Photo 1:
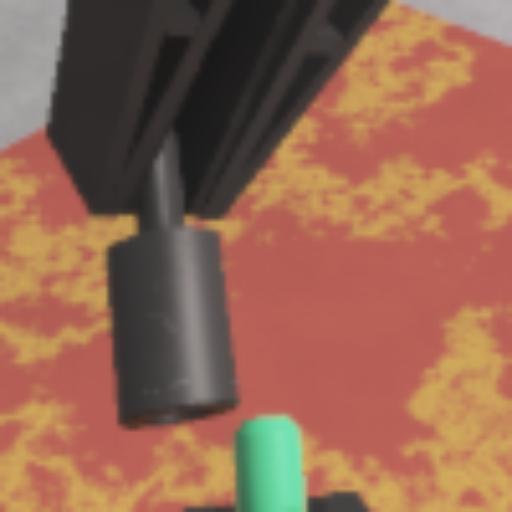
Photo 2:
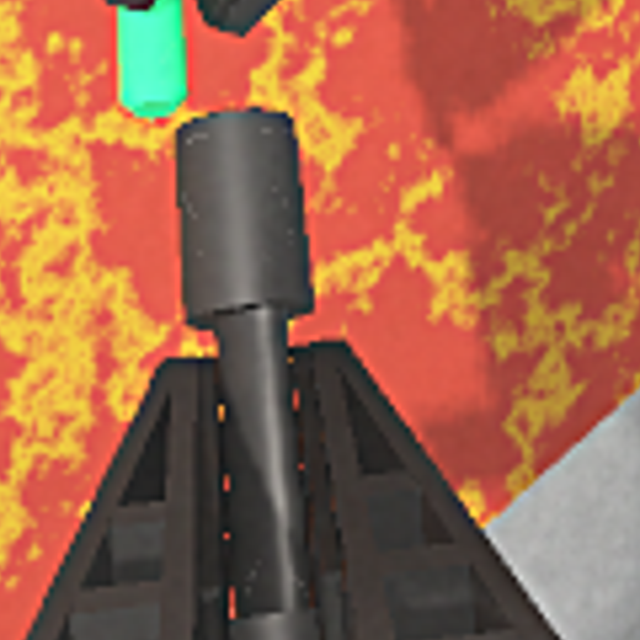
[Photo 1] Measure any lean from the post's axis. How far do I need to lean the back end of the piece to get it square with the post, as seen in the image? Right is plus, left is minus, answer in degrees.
4°
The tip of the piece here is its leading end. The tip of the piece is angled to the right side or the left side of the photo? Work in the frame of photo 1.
It is angled to the right side.
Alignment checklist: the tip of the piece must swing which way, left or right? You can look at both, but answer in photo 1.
left
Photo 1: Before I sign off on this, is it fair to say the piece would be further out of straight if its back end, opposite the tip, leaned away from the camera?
Yes
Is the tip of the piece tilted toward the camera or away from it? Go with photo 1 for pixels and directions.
toward
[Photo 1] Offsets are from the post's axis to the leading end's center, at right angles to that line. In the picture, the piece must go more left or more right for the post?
More right
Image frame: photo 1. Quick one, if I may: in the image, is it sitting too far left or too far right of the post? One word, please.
left
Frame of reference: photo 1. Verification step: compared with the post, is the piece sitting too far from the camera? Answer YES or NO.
NO
